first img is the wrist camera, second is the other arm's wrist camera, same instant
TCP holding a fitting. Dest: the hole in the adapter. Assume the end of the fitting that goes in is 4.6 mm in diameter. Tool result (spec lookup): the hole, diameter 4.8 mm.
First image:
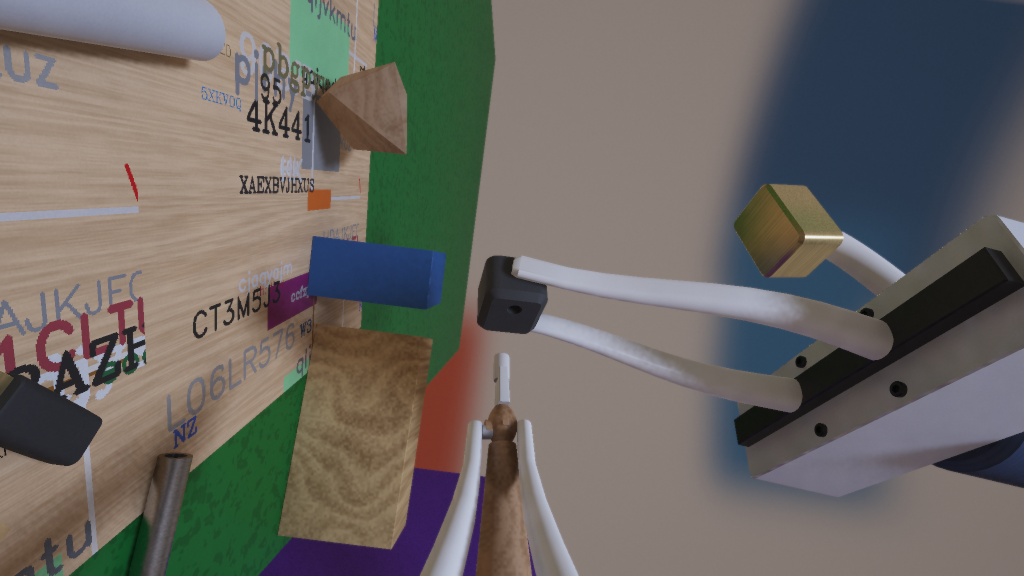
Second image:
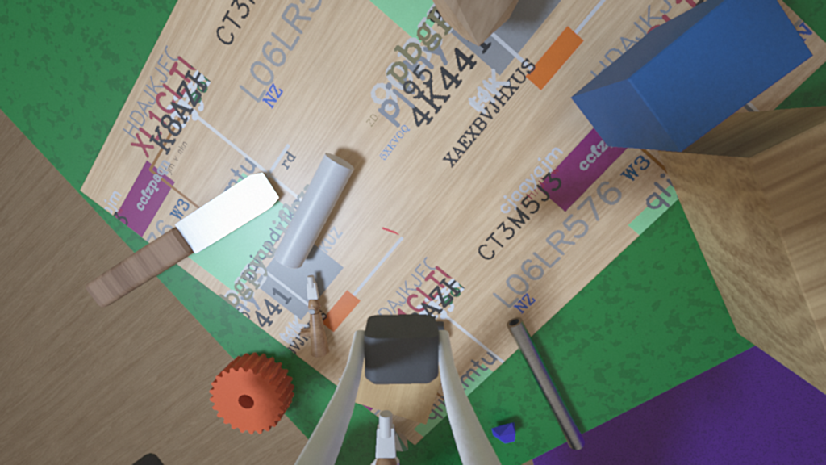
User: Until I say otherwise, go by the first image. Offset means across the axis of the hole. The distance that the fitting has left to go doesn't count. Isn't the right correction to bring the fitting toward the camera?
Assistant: No
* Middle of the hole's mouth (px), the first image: [514, 309]
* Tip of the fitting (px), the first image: [501, 356]
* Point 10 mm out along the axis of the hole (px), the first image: [515, 336]
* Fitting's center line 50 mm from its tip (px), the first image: [503, 548]
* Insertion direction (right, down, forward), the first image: [-0.02, -0.79, 0.61]
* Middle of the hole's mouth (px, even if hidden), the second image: [388, 371]
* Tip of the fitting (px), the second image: [385, 413]
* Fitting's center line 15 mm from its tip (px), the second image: [386, 452]
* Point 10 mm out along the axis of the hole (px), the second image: [388, 399]
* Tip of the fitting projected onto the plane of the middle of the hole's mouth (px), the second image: [385, 364]
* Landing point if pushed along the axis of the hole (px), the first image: [500, 306]
